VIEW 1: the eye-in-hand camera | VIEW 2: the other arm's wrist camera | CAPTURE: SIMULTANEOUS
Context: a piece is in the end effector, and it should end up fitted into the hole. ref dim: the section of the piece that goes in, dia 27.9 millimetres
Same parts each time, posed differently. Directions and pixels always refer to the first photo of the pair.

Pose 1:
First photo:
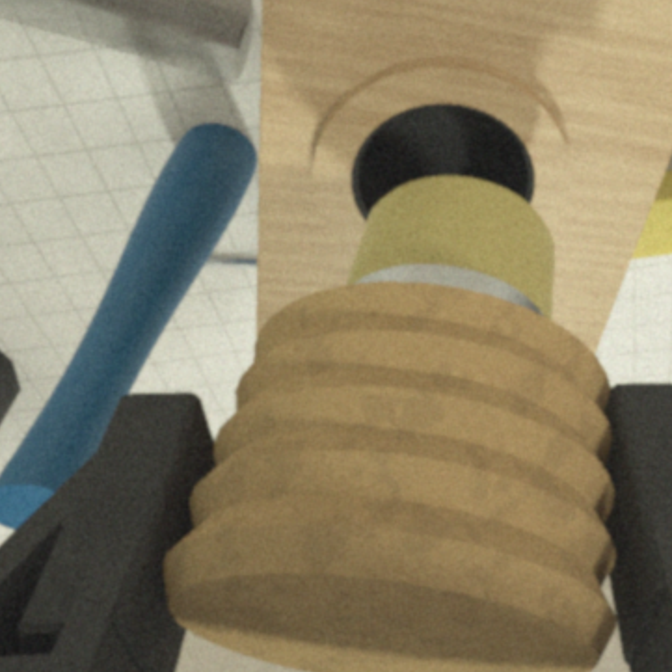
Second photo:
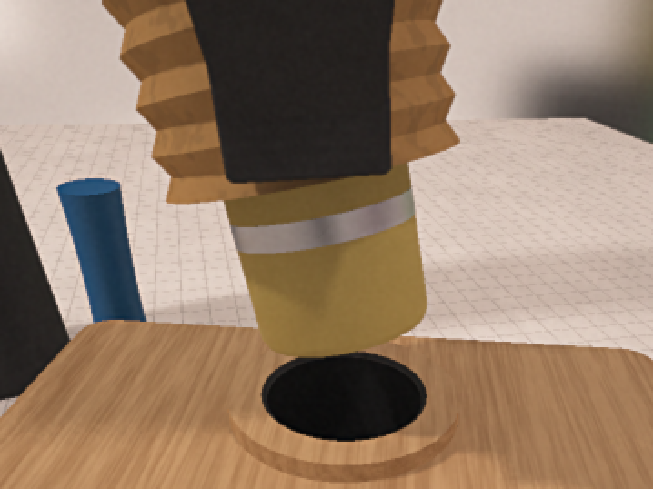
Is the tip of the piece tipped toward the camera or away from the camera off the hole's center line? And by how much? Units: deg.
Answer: toward, 11°
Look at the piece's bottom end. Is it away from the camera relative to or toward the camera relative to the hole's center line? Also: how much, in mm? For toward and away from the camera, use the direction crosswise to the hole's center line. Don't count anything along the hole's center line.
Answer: away, 0.2 mm
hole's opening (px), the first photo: (444, 185)

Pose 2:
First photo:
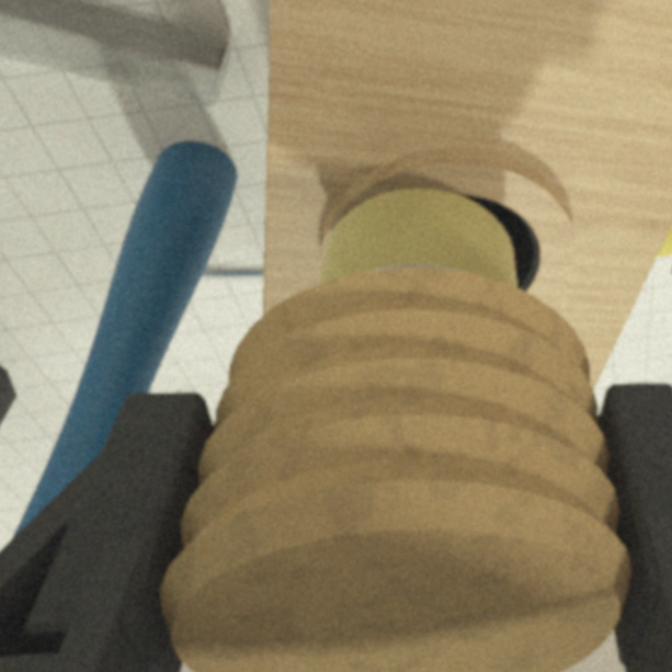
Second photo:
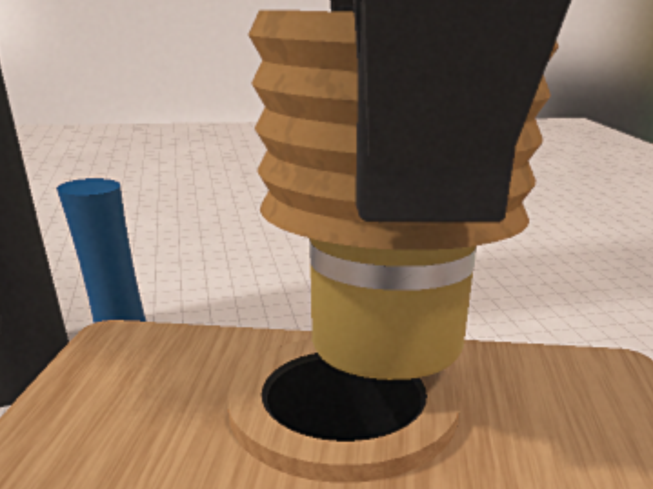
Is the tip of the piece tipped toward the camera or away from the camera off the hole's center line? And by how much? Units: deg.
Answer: 0°
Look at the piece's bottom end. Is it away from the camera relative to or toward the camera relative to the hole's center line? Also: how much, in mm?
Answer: toward, 8.5 mm
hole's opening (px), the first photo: (451, 265)

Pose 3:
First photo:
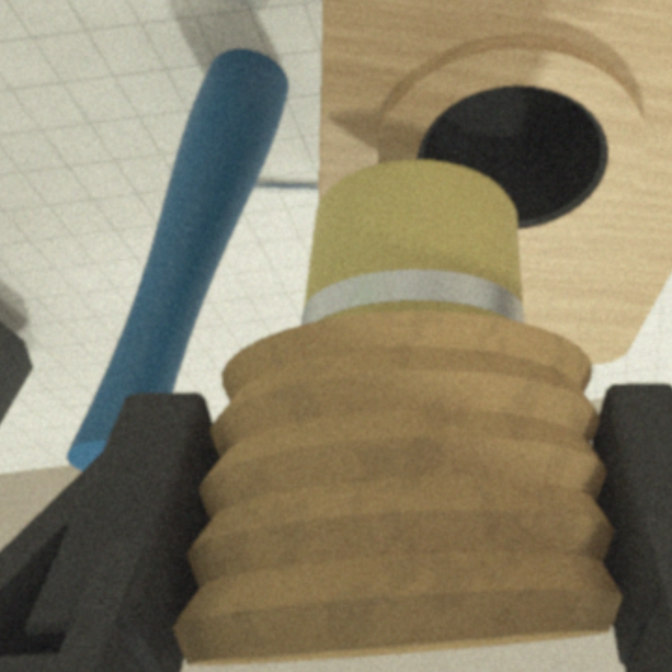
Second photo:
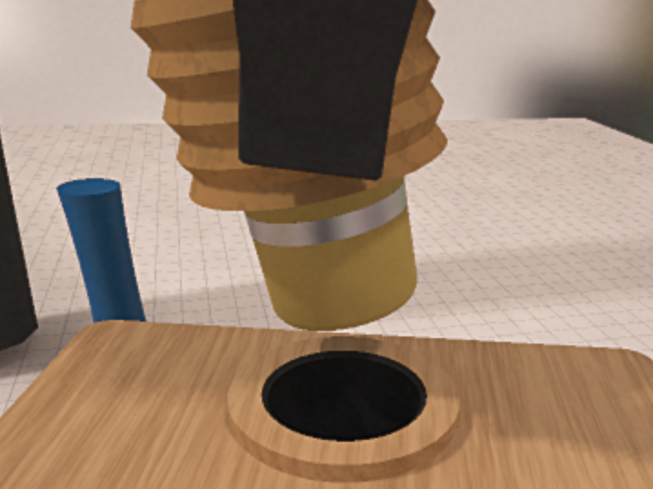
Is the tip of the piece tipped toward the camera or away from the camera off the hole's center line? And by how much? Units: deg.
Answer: toward, 12°
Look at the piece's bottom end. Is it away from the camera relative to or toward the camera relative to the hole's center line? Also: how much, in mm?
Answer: toward, 1.6 mm
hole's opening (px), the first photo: (513, 164)

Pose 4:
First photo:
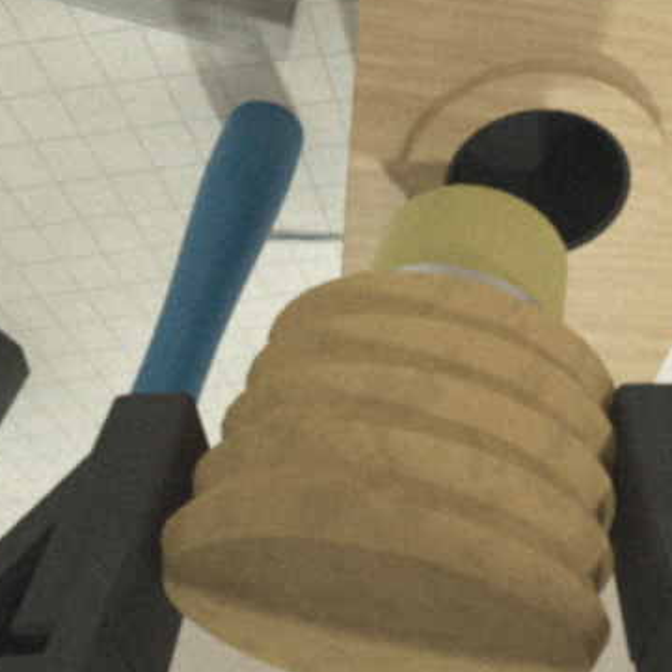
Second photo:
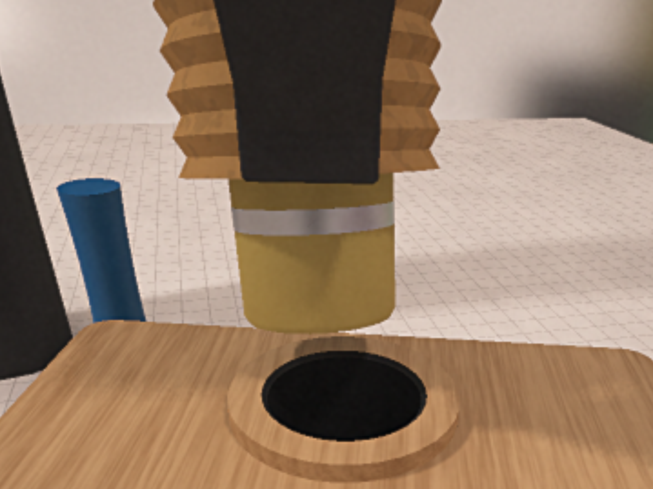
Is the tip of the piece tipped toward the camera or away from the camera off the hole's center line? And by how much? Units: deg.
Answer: toward, 1°
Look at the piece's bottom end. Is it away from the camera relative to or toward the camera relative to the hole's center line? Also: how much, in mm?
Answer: away, 2.6 mm
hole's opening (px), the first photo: (538, 189)

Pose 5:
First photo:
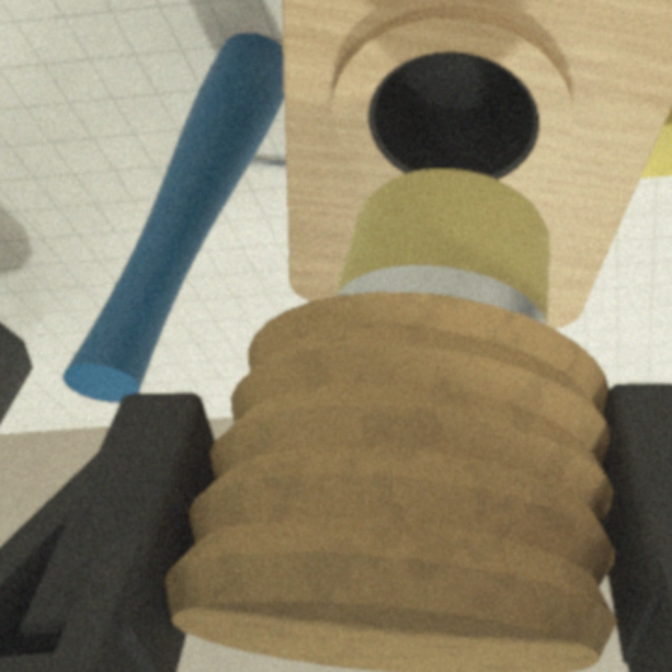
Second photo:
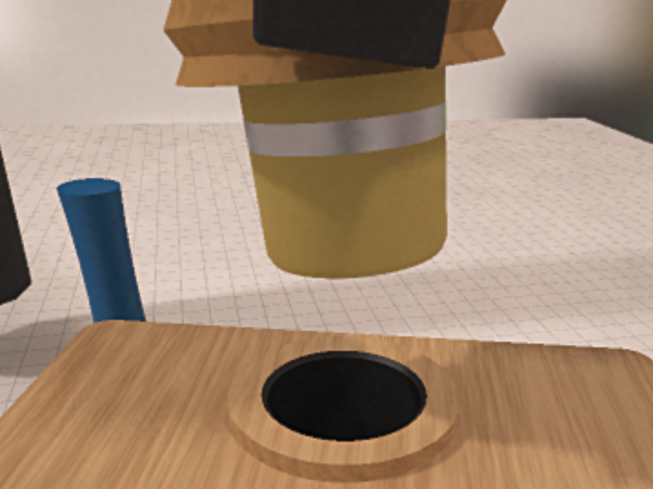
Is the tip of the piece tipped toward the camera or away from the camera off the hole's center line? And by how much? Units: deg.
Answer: toward, 6°
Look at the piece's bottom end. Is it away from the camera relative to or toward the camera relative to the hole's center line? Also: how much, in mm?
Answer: toward, 1.7 mm
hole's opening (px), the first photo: (454, 125)

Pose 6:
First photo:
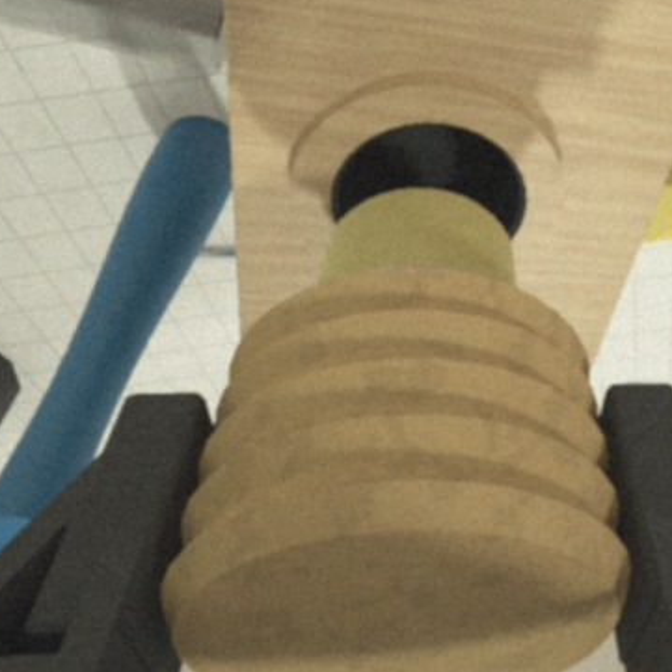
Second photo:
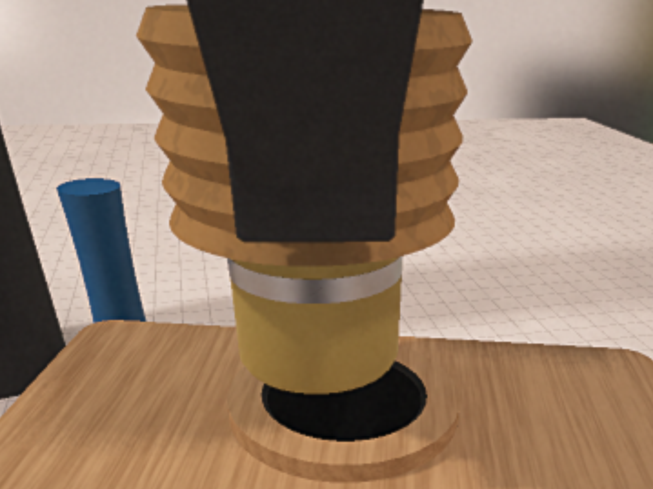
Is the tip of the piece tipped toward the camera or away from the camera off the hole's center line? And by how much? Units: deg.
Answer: toward, 1°
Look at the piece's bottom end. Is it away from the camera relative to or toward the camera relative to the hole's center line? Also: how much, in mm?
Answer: away, 4.5 mm
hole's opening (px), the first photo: (430, 205)
